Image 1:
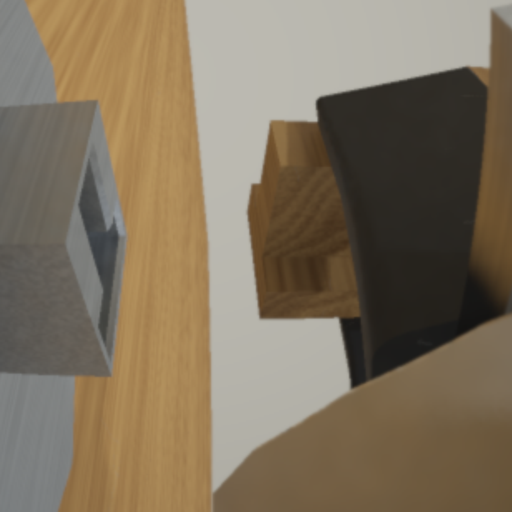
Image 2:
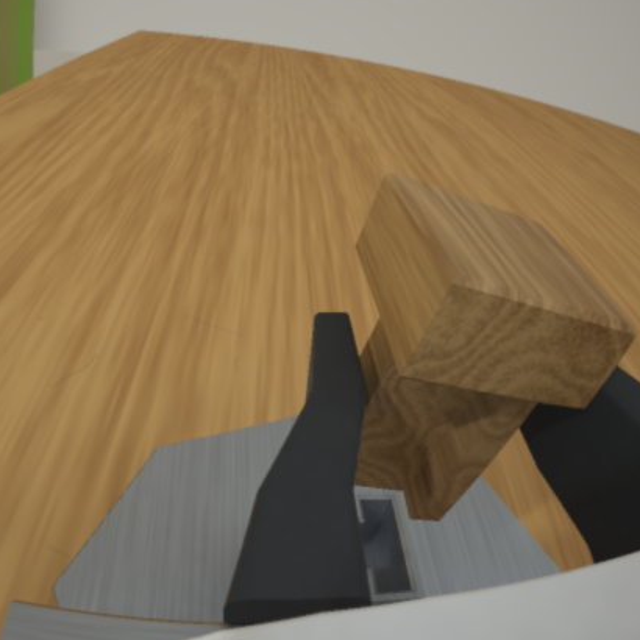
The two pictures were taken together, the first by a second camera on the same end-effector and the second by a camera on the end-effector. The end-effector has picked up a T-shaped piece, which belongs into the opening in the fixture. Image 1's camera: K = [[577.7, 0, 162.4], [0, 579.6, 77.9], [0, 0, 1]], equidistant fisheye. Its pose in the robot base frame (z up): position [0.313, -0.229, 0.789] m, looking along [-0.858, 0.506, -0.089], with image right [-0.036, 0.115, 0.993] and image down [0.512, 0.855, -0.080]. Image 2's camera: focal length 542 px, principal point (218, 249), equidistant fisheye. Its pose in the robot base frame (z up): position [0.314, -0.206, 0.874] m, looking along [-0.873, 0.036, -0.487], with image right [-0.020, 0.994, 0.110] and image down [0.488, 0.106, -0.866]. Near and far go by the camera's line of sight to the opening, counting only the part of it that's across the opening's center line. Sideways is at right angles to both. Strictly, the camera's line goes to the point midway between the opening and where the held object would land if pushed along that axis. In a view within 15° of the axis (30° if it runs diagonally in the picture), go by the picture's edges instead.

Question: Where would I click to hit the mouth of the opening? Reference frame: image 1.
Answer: (103, 238)

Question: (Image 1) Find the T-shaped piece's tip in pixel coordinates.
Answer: (263, 206)

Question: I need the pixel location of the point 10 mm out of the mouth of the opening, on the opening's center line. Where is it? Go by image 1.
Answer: (170, 235)

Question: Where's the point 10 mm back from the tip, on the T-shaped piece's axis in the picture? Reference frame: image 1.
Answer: (328, 207)

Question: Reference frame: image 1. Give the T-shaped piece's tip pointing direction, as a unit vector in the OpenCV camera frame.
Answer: [-1.00, -0.05, 0.01]

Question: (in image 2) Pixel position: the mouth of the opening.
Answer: (350, 542)

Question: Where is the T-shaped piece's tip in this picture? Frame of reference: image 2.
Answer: (374, 466)

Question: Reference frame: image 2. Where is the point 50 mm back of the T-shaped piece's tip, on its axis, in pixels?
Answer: (510, 243)

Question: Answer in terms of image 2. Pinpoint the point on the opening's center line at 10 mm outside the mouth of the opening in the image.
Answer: (363, 518)

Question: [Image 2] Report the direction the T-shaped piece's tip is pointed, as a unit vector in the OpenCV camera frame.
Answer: [-0.26, 0.84, 0.47]

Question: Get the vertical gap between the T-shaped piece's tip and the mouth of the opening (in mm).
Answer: 23.9 mm

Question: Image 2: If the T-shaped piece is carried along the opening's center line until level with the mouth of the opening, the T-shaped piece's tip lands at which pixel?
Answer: (341, 531)

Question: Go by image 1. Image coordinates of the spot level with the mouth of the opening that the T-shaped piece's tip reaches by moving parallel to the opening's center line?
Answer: (103, 216)

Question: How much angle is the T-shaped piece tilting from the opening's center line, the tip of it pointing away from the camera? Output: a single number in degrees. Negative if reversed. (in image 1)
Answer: -6

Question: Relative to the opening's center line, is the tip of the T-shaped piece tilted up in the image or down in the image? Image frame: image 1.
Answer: Up

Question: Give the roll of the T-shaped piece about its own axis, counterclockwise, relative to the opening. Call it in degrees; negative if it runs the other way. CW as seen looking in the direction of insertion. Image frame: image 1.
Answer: -1

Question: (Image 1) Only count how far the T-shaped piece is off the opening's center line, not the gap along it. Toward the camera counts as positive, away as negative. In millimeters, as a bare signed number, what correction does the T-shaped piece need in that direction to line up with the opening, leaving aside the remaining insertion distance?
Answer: 0.8

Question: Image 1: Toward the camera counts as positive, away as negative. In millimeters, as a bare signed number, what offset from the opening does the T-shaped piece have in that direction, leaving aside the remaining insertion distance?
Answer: -0.8

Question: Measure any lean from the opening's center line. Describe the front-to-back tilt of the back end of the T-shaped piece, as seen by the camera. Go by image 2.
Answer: Leaning away from the camera

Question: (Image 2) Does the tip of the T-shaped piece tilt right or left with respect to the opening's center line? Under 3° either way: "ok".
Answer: Left
